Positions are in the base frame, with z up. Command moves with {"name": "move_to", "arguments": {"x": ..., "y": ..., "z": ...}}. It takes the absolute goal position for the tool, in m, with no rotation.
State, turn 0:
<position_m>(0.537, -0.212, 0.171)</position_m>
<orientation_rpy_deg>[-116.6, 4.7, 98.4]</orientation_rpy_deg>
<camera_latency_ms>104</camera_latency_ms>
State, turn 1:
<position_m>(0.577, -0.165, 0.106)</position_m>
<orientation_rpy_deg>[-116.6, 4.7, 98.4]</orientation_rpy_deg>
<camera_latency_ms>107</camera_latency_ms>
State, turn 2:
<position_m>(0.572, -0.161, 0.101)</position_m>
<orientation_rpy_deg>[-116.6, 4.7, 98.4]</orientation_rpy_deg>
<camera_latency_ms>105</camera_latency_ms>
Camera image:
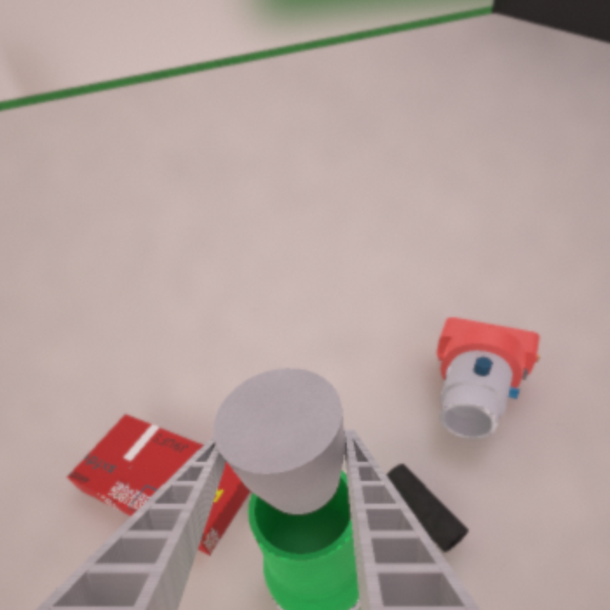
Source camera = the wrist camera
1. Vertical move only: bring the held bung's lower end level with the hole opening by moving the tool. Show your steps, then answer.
Now at (0.572, -0.161, 0.101)
Move by (0.000, 0.000, -0.011)
x: 0.572 + 0.000 = 0.572
y: -0.161 + 0.000 = -0.161
z: 0.101 - 0.011 = 0.090
So: {"name": "move_to", "arguments": {"x": 0.572, "y": -0.161, "z": 0.090}}
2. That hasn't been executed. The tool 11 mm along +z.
{"name": "move_to", "arguments": {"x": 0.572, "y": -0.161, "z": 0.112}}
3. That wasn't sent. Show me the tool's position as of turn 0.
(0.537, -0.212, 0.171)
